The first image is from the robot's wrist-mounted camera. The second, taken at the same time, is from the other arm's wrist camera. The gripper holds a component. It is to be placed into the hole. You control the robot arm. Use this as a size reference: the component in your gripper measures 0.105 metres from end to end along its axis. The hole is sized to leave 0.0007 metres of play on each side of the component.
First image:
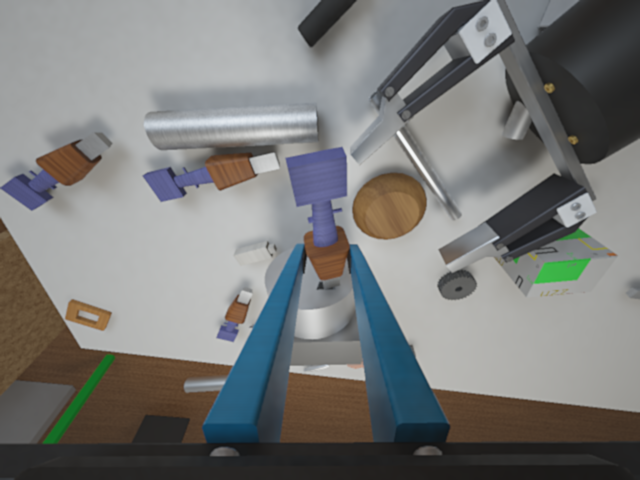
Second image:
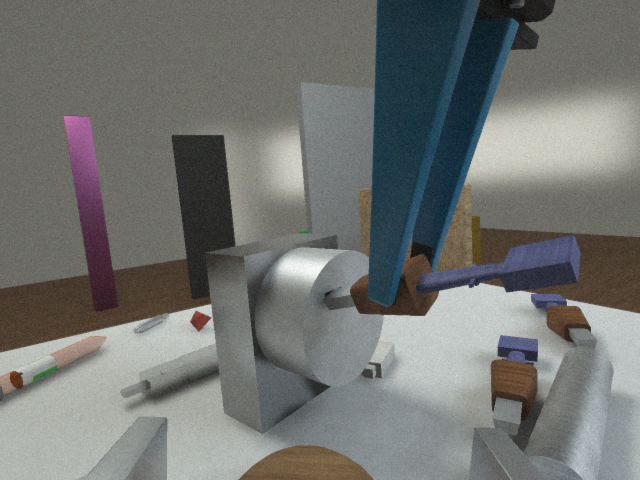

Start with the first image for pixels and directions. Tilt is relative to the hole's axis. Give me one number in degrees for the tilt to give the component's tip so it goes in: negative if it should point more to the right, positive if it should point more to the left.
+3°

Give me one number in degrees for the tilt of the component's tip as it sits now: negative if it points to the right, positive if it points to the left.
-3°

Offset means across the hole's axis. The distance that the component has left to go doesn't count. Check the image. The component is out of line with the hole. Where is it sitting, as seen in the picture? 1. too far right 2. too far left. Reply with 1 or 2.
1

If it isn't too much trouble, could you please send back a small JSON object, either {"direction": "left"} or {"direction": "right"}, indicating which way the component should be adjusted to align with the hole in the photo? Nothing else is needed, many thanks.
{"direction": "left"}

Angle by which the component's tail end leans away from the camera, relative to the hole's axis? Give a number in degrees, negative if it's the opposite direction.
-15

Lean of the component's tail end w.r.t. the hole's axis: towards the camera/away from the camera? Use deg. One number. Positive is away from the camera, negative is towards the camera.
-15

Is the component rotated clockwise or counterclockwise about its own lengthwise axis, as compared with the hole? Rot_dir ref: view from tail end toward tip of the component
counterclockwise

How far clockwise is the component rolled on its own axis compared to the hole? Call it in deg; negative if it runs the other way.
-12

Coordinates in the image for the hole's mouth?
[326, 285]

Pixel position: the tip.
[331, 283]

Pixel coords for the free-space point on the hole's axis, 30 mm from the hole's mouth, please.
[324, 253]

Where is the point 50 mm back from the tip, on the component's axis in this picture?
[326, 242]

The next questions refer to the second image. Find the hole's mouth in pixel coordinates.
[333, 297]

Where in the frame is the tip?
[331, 300]

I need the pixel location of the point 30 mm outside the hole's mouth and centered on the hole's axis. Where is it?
[384, 306]

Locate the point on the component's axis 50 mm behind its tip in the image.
[422, 284]

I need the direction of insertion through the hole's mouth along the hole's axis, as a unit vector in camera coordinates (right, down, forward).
[-0.76, -0.03, 0.65]

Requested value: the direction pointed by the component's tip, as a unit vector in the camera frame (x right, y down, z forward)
[-0.74, 0.23, 0.63]

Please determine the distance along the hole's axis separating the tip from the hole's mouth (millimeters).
1 mm

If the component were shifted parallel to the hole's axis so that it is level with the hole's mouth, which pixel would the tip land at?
[328, 299]

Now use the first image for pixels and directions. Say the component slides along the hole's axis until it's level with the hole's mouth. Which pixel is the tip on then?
[331, 285]

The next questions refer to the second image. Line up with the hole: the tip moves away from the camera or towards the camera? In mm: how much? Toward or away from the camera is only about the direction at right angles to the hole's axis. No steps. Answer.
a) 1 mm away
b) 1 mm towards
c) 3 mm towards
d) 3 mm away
d
